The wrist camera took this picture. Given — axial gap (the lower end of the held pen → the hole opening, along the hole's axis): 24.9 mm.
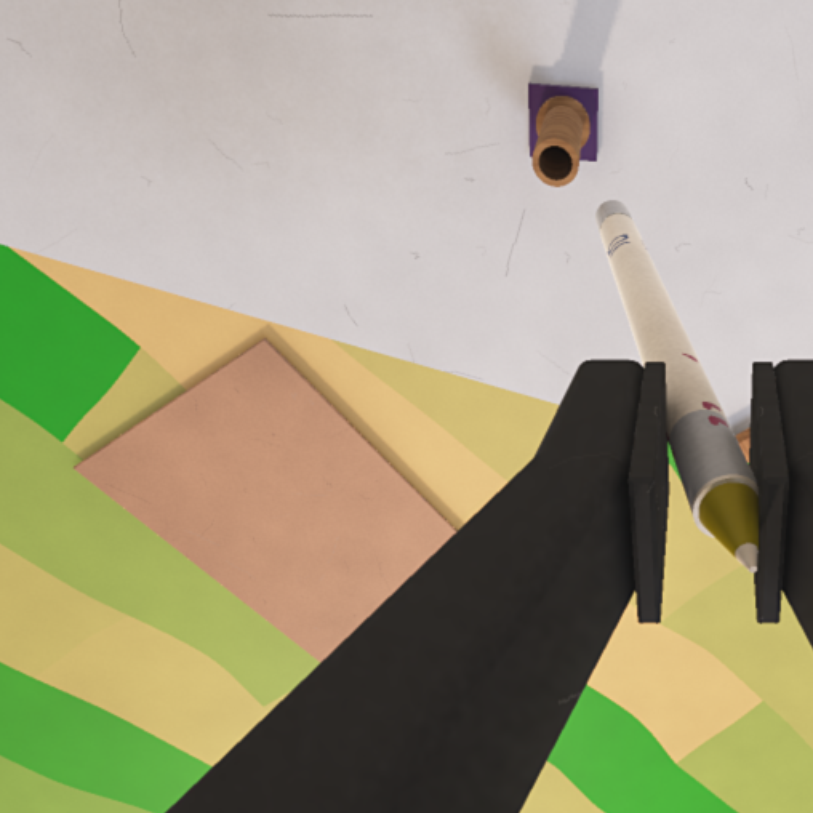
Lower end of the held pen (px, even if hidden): (612, 216)
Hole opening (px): (555, 163)
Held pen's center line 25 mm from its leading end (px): (626, 252)
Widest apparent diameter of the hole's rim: 36 px
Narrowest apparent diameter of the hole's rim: 33 px
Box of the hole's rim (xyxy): [538, 145, 572, 180]
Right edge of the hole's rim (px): (572, 162)
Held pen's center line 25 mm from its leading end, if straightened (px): (614, 254)
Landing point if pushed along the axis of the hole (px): (611, 187)
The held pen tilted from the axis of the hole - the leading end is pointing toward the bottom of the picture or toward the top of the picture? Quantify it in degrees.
Down, 1°
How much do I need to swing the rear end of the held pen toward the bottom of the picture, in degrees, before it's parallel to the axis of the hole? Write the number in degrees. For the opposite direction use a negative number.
1
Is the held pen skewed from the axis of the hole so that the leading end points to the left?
Yes
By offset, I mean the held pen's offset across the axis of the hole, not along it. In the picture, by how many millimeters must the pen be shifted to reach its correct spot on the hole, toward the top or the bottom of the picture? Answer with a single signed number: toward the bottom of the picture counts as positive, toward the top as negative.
-5.6 mm
